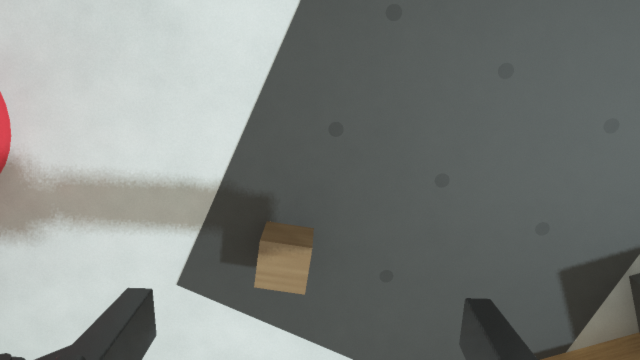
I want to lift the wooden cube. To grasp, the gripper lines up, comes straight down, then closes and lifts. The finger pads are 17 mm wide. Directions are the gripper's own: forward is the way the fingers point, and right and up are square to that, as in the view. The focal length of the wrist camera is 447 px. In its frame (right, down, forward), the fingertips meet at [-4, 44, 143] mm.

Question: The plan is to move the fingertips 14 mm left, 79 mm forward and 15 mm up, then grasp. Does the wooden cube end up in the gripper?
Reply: No.
